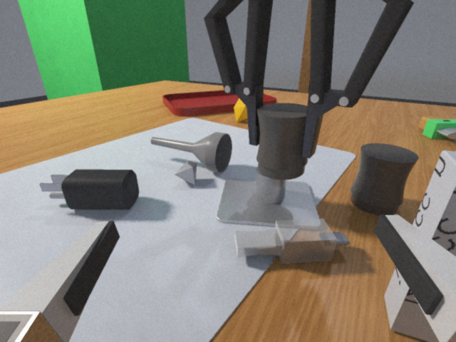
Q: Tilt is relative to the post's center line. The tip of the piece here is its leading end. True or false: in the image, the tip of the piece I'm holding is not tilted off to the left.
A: True
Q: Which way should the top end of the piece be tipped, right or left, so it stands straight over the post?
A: It should be tipped right.
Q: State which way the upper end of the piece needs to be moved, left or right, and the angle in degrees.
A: Right, 2 degrees
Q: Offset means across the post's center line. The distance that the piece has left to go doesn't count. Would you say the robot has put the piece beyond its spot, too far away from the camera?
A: No
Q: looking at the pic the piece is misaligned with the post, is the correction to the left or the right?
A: to the left
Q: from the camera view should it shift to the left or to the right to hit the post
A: to the left
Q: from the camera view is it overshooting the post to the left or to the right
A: to the right
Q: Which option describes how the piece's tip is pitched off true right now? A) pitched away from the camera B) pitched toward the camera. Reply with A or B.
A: A
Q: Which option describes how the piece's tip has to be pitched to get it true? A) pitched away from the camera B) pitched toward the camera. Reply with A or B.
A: B
